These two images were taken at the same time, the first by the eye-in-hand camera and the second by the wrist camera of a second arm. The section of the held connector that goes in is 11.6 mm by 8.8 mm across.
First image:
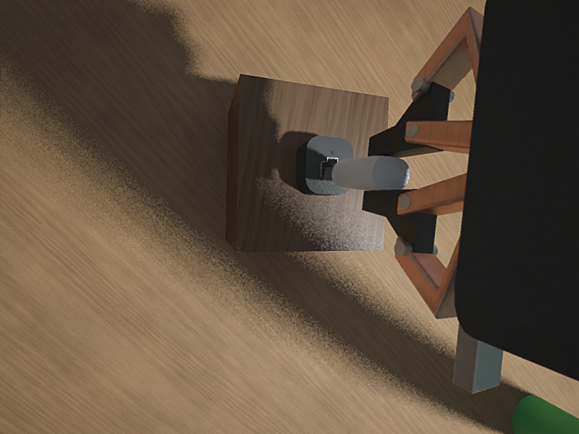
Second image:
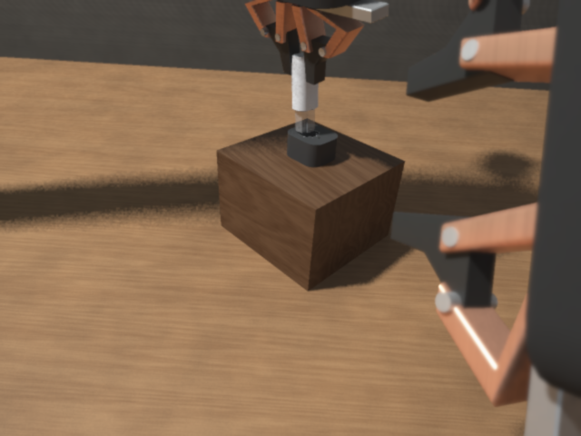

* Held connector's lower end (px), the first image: (334, 175)
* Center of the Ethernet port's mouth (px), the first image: (332, 169)
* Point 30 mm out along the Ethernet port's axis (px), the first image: (362, 161)
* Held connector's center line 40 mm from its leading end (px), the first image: (378, 174)
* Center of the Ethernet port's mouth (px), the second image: (309, 133)
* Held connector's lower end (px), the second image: (305, 129)
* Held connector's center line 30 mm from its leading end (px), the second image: (305, 84)
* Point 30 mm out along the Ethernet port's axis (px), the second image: (312, 89)
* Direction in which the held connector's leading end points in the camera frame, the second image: [0.01, 0.85, 0.53]
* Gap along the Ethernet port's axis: 1.5 mm
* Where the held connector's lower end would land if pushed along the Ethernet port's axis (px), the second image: (305, 132)
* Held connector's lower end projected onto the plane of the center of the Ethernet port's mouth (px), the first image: (333, 175)
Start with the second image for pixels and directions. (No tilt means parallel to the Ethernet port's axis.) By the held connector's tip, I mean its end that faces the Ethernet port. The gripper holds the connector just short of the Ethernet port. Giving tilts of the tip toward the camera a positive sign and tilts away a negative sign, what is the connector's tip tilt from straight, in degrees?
+4°
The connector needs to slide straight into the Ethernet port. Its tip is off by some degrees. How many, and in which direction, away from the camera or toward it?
4 degrees, toward the camera.
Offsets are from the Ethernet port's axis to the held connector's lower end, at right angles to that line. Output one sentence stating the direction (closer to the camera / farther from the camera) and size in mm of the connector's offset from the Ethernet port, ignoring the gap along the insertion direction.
The connector is 1.6 mm farther from the camera.
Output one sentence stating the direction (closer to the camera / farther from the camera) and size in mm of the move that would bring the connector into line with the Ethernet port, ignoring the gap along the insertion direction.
Move it 1.6 mm closer to the camera.
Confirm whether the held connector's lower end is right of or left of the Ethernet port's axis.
Left
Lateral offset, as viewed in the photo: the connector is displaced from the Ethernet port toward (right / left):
Left
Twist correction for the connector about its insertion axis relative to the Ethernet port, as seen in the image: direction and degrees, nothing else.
counterclockwise 4°
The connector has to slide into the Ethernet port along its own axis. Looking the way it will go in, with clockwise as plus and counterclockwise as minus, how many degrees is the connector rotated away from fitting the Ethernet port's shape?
+4°
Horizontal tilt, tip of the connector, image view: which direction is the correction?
Left
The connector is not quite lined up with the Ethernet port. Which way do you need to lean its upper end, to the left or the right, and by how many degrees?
To the right, 4°
